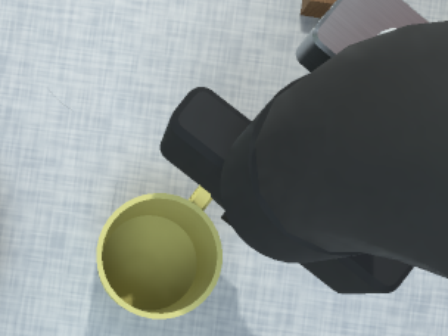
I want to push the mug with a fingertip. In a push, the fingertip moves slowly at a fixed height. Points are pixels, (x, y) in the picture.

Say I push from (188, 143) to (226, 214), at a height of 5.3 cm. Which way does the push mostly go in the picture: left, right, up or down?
down

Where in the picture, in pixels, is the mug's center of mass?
(157, 253)

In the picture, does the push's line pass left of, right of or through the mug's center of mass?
Right of it

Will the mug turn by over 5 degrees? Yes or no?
Yes
